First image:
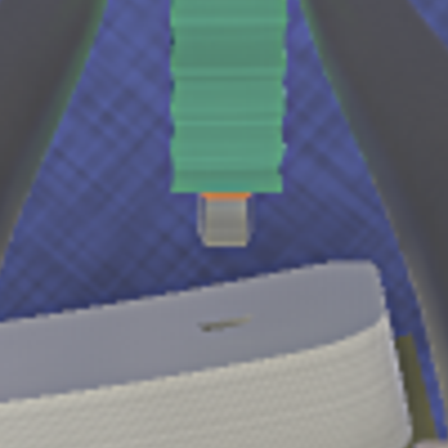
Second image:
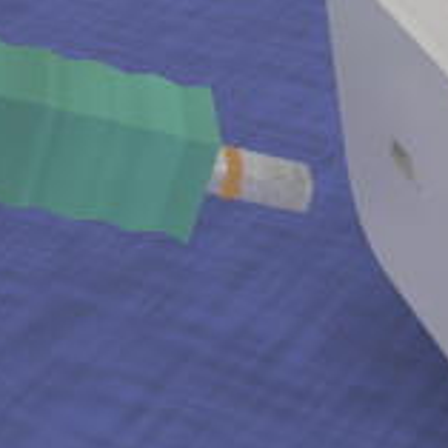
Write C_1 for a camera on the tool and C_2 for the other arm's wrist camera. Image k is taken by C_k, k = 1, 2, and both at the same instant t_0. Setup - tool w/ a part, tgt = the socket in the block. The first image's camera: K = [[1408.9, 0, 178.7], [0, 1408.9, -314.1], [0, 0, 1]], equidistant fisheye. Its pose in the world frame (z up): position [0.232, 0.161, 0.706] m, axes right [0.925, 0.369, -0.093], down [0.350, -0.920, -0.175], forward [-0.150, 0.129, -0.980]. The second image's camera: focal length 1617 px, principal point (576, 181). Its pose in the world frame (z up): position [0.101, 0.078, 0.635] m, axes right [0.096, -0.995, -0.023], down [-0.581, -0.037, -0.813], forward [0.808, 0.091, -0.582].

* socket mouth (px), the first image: (226, 323)
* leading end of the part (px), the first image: (225, 239)
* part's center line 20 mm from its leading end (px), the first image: (226, 104)
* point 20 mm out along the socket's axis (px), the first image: (191, 170)
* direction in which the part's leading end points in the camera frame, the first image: [0.01, 0.96, 0.27]
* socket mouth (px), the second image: (403, 161)
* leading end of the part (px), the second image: (305, 187)
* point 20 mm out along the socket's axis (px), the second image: (224, 218)
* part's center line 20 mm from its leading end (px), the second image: (116, 145)
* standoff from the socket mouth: 10.5 mm
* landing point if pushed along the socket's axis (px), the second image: (396, 158)
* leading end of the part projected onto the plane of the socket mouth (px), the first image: (243, 318)

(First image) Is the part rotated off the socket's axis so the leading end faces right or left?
left

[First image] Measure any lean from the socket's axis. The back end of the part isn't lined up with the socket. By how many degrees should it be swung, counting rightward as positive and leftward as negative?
-10°

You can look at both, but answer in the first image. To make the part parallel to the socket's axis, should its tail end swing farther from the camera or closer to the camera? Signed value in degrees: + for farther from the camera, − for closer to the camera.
28

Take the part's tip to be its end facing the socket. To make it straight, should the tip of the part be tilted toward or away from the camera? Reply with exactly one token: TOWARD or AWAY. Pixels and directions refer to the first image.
TOWARD

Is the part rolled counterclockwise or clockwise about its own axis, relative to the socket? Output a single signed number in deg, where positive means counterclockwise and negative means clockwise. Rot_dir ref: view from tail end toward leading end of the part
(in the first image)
1

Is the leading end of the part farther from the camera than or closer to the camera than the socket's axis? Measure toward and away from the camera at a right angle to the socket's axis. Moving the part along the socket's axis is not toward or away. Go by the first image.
farther

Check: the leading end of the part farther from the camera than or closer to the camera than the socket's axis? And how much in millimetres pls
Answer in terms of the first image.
0.6 mm farther

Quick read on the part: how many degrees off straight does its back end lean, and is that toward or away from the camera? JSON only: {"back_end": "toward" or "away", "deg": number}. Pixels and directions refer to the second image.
{"back_end": "toward", "deg": 5}

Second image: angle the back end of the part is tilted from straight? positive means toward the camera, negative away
+5°

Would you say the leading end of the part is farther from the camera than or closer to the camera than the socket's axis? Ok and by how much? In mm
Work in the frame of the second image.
2.2 mm farther

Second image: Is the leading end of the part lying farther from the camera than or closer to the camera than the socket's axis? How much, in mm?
2.2 mm farther
